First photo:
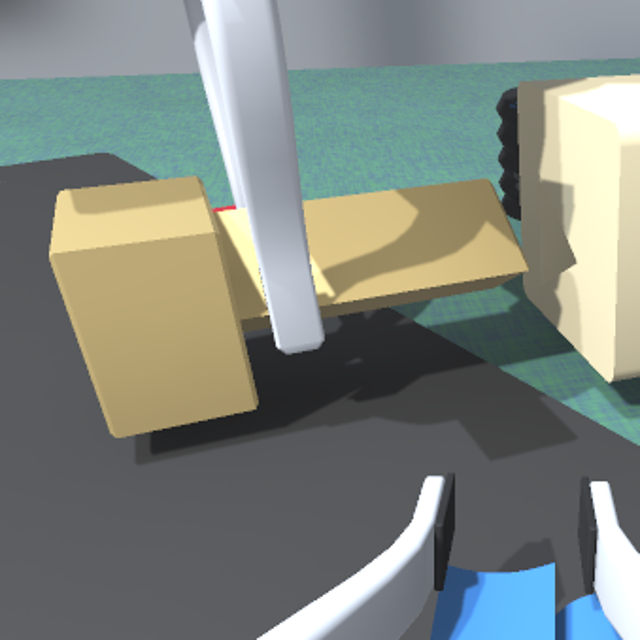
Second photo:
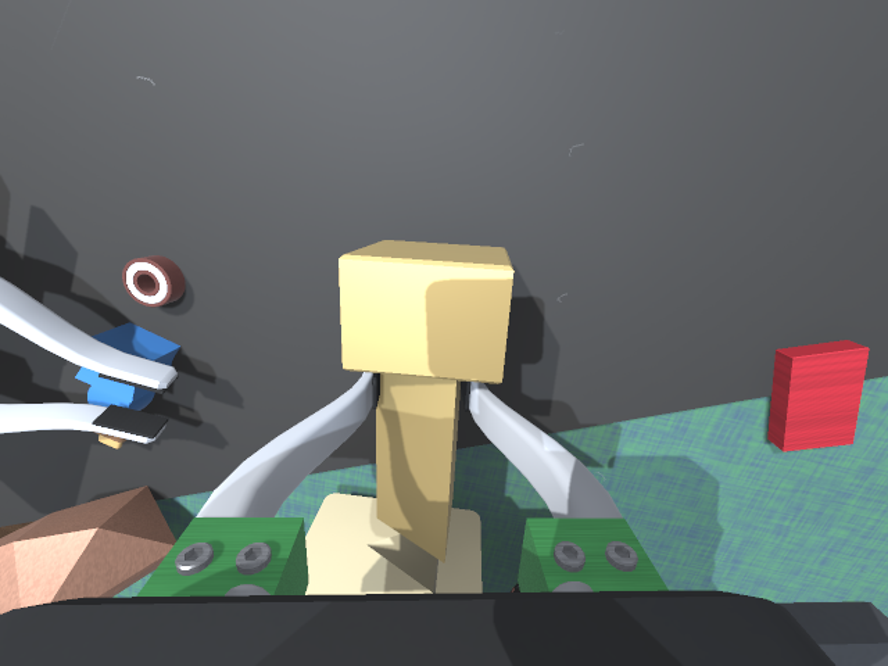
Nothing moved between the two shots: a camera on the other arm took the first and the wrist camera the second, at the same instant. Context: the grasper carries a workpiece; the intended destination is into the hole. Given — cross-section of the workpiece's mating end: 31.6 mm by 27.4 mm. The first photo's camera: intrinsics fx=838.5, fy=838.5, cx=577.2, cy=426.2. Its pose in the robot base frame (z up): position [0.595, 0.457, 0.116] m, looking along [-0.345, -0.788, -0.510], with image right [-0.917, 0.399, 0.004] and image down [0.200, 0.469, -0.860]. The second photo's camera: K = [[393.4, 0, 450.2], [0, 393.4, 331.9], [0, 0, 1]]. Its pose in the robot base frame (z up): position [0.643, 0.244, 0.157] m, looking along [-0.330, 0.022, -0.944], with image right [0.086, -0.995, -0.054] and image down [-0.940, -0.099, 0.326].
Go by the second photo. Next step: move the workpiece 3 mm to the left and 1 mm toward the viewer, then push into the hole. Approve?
Not yet. Swing the workpiece's tail end 3 degrees to the right, pivoting on its tip. Turn it 2 degrees anticlockwise, as seen from its tail end. Then make that move, and guide it straight in.
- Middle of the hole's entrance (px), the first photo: (551, 240)
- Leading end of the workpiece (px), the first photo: (506, 245)
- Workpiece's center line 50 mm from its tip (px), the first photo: (317, 275)
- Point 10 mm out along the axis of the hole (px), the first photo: (516, 245)
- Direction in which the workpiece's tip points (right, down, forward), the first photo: [0.90, -0.23, 0.37]
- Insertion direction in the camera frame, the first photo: [0.93, -0.19, 0.33]
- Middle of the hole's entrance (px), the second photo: (414, 551)
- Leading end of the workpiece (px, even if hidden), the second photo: (424, 526)
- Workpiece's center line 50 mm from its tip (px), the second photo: (429, 407)
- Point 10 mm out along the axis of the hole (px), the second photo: (416, 530)
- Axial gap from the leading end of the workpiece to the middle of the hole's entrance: 12 mm
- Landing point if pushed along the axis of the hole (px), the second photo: (422, 550)
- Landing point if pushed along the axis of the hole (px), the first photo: (548, 240)

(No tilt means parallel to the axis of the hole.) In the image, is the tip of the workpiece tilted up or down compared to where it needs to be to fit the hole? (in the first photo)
up

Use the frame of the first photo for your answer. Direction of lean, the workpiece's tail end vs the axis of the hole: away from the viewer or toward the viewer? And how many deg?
Toward, 3 degrees

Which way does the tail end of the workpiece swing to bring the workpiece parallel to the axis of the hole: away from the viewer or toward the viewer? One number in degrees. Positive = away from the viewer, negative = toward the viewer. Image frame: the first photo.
+3
